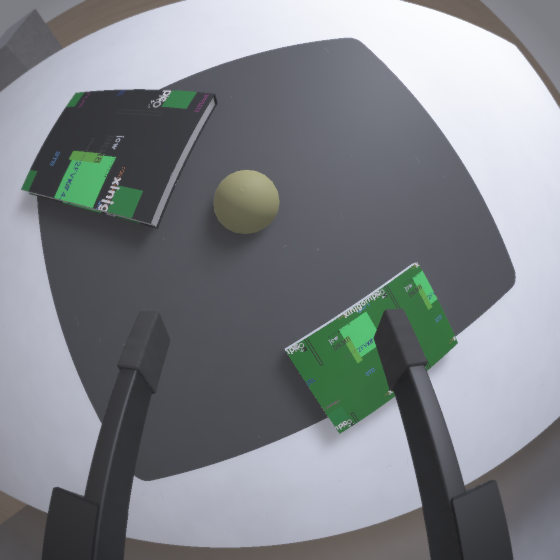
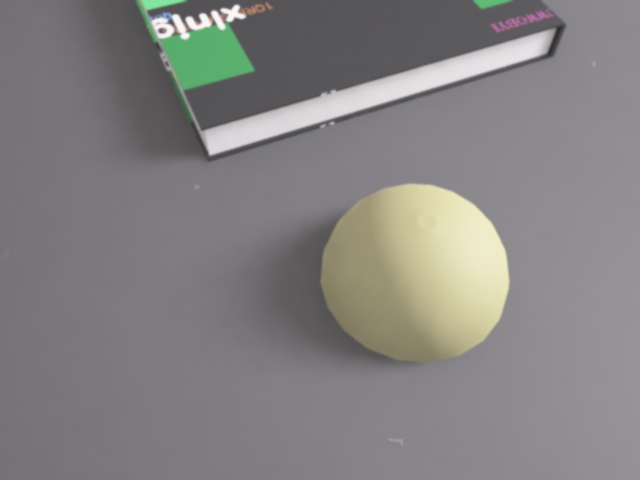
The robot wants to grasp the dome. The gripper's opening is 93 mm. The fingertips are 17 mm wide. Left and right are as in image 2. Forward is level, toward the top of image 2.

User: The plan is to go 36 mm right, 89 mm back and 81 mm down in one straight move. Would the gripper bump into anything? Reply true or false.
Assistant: false
